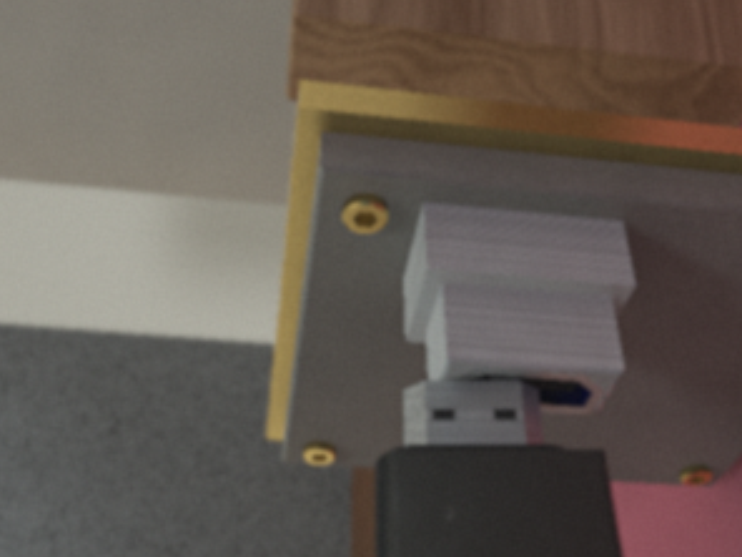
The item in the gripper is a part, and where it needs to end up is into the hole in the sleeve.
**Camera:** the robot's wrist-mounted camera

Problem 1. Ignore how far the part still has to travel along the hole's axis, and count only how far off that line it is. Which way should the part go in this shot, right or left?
It should go right.

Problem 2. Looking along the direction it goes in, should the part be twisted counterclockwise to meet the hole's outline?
No.

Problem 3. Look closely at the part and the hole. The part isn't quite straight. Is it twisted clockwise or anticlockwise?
anticlockwise

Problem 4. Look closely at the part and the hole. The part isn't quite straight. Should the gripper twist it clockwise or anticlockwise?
clockwise

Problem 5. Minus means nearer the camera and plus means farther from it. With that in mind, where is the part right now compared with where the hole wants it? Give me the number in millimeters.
-1 mm

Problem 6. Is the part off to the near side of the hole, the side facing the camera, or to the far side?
near

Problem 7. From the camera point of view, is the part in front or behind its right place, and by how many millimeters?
In front, 1 mm
